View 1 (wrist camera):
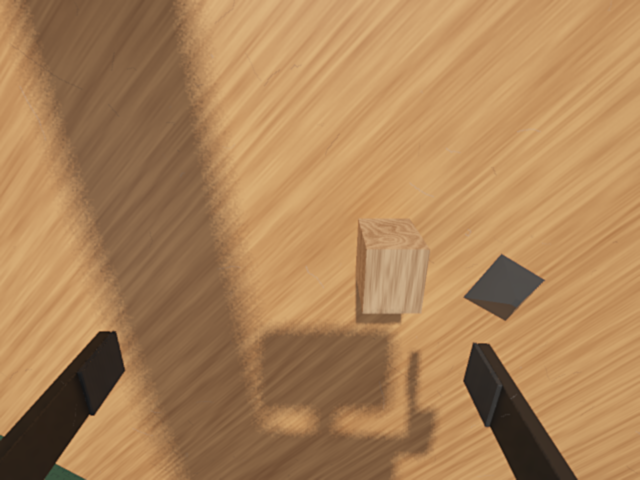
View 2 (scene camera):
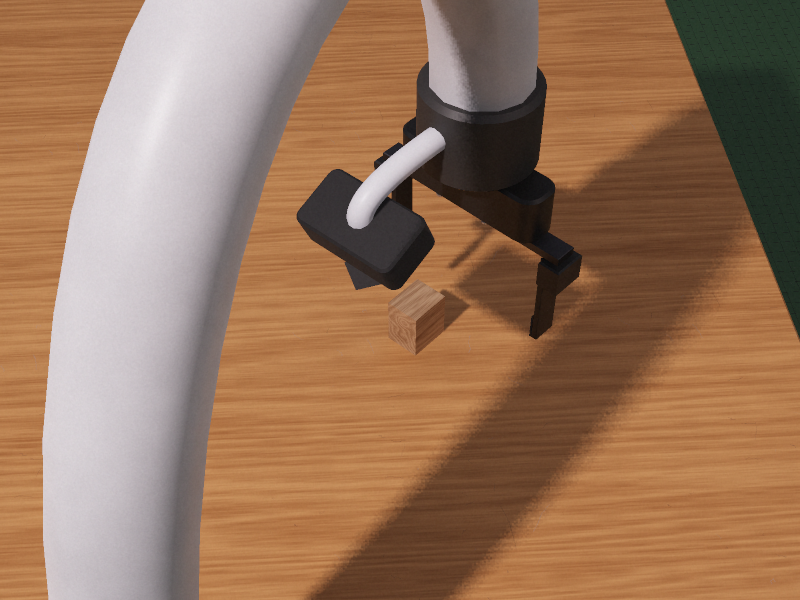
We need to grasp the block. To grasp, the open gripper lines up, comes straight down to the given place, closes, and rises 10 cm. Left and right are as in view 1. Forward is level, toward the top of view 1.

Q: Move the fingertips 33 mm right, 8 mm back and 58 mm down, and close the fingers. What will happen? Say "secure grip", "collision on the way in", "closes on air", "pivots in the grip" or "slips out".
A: secure grip
